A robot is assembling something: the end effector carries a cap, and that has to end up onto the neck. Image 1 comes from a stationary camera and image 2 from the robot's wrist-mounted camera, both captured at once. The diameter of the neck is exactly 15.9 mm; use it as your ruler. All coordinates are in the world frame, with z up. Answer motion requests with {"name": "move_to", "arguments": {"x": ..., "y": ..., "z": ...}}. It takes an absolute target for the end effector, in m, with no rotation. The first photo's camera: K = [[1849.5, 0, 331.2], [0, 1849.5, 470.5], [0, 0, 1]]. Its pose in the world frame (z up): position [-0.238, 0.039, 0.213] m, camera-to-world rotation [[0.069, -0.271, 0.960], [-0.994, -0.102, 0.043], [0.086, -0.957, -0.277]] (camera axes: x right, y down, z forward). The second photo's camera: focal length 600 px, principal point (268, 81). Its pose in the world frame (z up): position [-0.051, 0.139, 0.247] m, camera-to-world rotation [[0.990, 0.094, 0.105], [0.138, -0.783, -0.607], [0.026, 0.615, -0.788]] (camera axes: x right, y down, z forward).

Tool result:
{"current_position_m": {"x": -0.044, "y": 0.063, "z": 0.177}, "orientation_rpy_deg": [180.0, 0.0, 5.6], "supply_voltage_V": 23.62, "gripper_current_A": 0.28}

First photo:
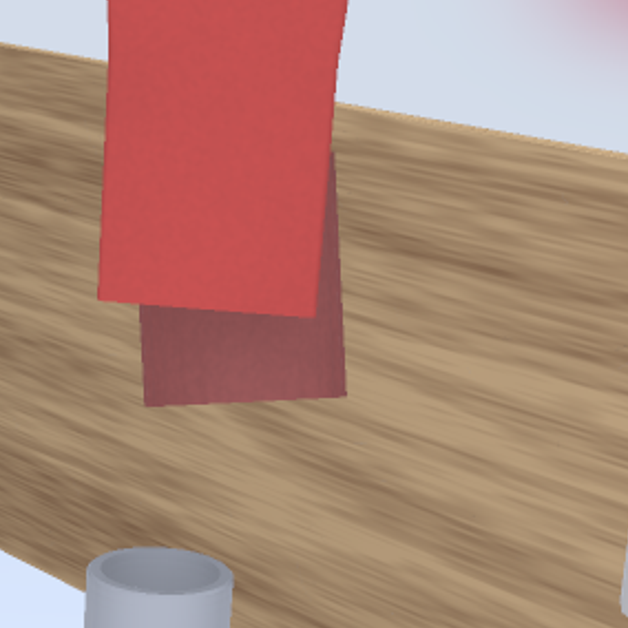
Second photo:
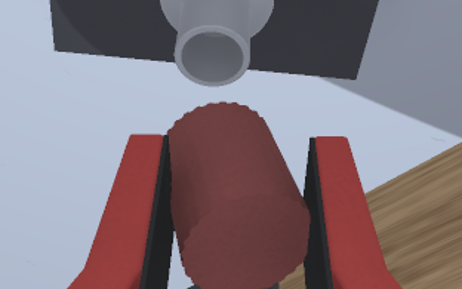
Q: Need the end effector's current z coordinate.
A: 0.177 m

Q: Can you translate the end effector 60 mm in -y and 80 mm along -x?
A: {"name": "move_to", "arguments": {"x": -0.124, "y": 0.003, "z": 0.177}}

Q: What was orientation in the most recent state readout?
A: [180.0, 0.0, 5.6]
